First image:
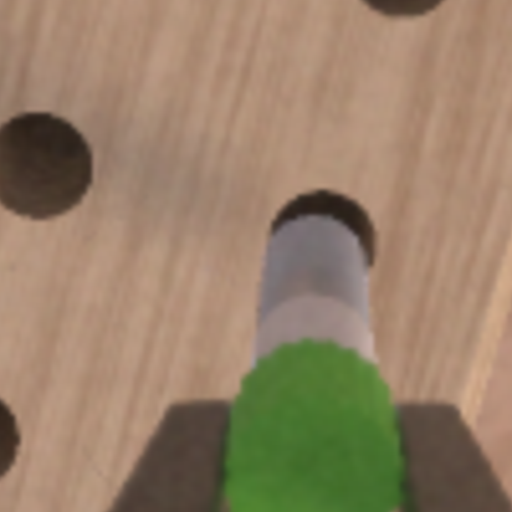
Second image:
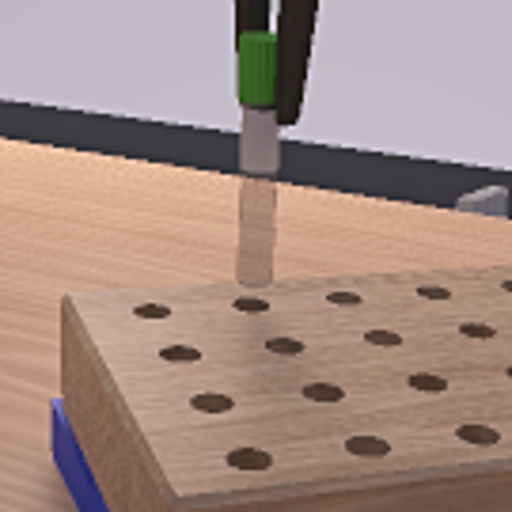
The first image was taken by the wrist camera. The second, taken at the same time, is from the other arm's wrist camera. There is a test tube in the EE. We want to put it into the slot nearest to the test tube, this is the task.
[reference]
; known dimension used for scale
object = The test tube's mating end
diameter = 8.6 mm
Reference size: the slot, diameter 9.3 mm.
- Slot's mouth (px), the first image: (322, 243)
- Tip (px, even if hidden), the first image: (313, 264)
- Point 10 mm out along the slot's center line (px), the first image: (322, 273)
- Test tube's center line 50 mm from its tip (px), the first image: (313, 444)
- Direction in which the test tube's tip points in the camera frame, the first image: [0.02, -0.15, 0.99]
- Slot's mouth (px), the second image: (250, 304)
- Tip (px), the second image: (254, 282)
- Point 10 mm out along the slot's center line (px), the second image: (253, 266)
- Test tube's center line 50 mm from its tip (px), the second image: (262, 71)
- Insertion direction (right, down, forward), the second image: [-0.08, 0.86, 0.51]
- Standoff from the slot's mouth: 6.2 mm
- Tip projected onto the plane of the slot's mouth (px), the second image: (253, 305)
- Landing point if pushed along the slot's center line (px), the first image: (313, 246)
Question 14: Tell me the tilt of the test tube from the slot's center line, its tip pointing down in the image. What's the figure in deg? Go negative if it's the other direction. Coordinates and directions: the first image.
+1.4
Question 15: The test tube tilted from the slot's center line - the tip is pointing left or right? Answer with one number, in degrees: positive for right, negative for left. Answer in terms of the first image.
0.0
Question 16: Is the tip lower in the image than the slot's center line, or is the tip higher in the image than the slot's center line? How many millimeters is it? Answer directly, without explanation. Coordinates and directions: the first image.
Lower, 0.2 mm
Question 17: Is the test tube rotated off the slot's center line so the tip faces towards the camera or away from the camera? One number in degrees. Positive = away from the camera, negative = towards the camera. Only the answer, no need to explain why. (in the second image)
+0.8
